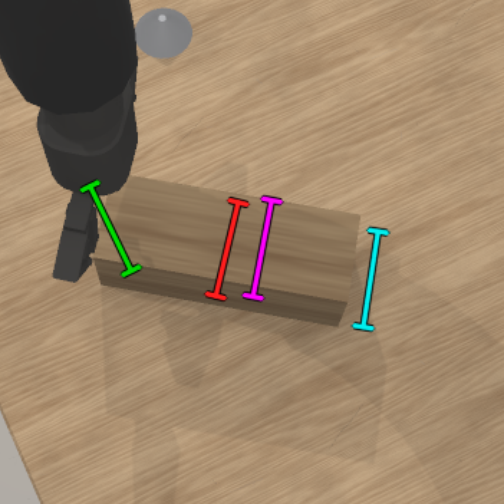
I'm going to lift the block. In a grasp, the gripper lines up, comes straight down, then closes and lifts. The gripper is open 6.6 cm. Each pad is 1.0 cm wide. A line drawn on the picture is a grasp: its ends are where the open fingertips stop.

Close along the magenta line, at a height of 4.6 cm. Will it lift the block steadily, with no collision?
Yes.
